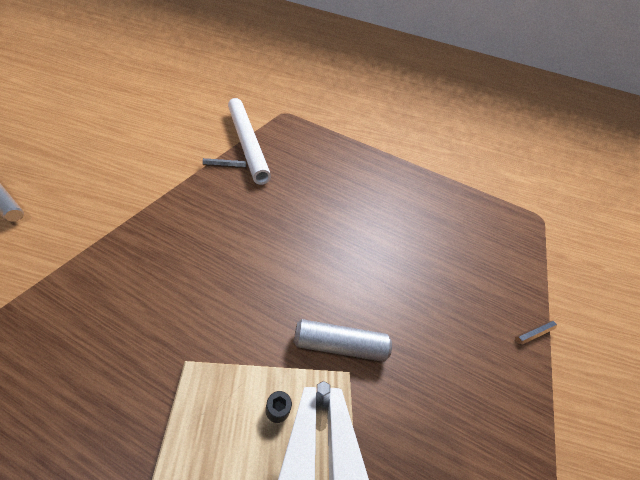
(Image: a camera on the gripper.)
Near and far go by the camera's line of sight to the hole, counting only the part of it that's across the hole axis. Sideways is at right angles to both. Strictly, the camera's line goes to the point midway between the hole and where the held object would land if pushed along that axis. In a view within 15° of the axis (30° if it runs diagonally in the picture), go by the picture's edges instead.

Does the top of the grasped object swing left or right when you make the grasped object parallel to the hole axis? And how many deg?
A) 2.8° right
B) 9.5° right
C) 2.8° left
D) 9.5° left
B
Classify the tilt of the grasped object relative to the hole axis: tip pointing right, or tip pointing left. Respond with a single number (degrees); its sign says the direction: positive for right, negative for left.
9.5
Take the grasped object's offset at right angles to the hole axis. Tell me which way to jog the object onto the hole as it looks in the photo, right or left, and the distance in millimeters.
Left, 18 millimeters
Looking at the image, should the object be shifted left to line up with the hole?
Yes
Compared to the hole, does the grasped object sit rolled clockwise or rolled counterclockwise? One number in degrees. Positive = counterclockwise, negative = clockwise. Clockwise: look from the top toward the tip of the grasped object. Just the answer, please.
-1.2
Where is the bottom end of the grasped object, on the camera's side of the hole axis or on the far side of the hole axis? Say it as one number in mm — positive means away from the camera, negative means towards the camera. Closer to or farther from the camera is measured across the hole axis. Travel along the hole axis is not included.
0
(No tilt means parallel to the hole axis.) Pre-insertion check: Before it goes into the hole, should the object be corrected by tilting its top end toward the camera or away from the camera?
Its top end should be tilted 2.0° toward the camera.
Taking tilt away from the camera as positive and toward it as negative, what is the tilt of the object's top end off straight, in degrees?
+2.0°
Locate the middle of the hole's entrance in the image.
(279, 403)
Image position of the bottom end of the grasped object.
(320, 424)
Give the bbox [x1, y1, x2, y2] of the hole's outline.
[272, 396, 286, 411]
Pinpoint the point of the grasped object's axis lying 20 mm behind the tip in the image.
(322, 403)
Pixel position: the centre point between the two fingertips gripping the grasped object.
(321, 398)
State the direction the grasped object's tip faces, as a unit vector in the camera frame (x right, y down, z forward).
[-0.04, 0.75, 0.66]
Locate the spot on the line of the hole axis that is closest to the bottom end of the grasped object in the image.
(279, 402)
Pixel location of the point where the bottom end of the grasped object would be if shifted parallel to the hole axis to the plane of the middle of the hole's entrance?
(319, 425)
